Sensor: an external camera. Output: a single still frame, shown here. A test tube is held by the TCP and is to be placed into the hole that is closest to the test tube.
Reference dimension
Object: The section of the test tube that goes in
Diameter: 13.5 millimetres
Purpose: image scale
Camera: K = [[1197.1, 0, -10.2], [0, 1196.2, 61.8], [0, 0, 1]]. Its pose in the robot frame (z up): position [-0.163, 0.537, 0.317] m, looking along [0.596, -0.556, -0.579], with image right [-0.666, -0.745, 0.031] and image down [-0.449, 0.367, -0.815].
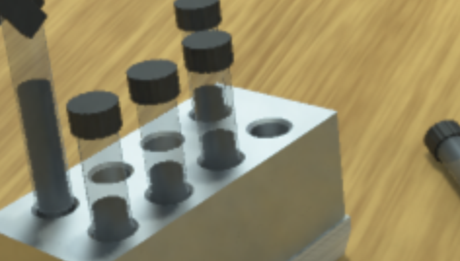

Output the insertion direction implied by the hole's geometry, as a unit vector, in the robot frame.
[-0.31, 0.00, -0.95]
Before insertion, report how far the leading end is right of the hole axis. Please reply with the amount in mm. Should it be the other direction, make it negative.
0.0
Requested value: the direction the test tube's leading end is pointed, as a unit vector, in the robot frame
[-0.31, 0.00, -0.95]
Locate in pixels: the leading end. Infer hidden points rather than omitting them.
(55, 205)
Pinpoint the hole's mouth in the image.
(55, 206)
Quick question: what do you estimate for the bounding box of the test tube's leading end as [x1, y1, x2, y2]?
[37, 197, 72, 214]
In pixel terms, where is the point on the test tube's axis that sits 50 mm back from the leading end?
(31, 73)
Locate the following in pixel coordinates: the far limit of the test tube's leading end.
(53, 197)
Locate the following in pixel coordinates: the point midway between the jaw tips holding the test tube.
(20, 20)
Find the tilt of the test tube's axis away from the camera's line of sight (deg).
61°
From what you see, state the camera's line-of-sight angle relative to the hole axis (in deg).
61°
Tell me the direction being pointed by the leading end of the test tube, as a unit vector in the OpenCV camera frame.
[0.18, 0.91, 0.36]
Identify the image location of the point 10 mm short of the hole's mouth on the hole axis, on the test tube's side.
(50, 180)
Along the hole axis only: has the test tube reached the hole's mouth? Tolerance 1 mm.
Yes
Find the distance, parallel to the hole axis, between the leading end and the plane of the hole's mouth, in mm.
0.2 mm
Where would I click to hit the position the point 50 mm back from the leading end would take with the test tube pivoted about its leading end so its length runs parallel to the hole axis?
(31, 73)
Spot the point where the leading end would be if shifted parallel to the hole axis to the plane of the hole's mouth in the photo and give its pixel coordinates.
(55, 206)
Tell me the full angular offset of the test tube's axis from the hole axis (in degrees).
0°
